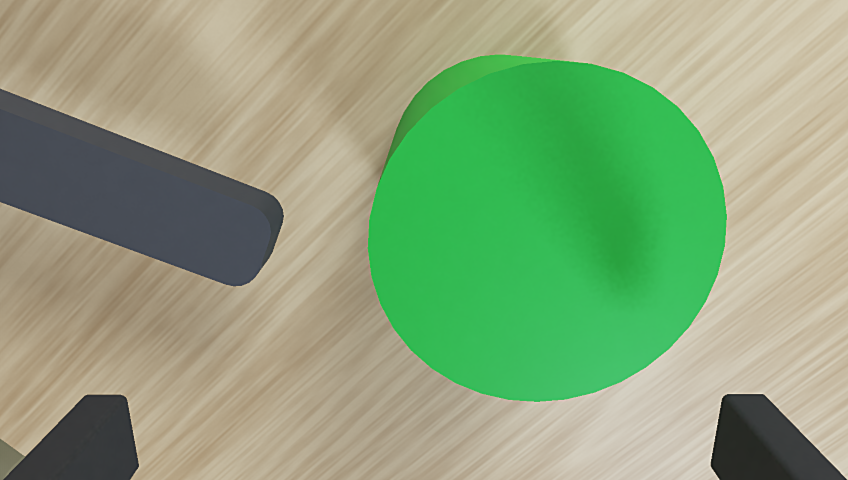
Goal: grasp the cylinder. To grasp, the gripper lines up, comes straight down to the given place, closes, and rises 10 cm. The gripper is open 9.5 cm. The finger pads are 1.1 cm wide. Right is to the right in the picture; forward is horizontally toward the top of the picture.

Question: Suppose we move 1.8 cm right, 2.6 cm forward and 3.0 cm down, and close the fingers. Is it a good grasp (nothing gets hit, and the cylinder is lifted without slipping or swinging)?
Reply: Yes

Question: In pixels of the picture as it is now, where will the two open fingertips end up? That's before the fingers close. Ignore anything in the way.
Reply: (275, 228) and (755, 227)

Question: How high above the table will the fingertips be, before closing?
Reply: 7.1 cm
